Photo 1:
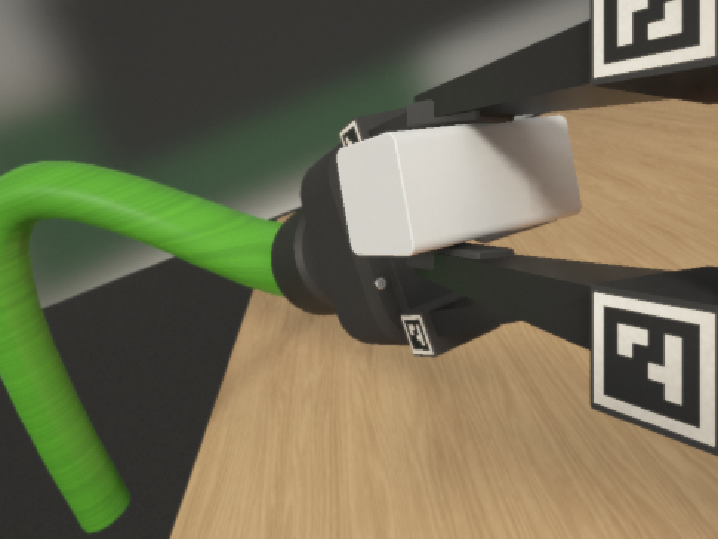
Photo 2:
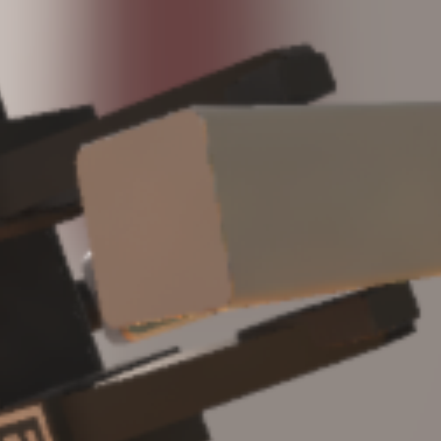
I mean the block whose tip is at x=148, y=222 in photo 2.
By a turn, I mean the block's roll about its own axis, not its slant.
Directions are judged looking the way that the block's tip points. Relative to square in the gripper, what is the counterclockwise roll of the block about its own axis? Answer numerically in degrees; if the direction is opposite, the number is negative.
+6

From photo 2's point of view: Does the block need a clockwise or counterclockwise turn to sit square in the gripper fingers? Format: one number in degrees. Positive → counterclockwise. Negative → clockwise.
+6

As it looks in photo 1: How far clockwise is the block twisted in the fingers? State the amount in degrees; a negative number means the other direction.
-6

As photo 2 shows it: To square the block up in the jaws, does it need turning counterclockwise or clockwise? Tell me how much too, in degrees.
6° counterclockwise
